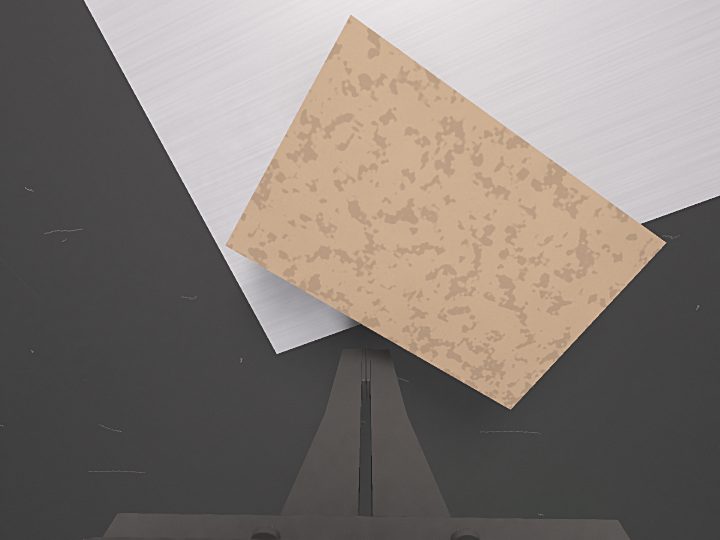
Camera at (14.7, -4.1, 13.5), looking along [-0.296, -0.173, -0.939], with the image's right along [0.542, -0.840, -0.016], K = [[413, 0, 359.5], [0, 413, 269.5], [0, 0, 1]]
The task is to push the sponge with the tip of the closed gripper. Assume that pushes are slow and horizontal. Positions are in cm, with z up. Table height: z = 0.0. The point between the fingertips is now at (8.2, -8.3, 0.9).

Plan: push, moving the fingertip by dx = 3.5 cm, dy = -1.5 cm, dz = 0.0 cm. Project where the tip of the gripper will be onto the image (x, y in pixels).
(461, 302)

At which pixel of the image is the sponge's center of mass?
(435, 231)

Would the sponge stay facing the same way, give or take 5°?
No

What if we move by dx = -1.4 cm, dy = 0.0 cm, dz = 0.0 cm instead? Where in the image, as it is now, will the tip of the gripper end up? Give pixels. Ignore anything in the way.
(345, 384)

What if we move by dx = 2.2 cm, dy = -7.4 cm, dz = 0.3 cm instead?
(571, 415)
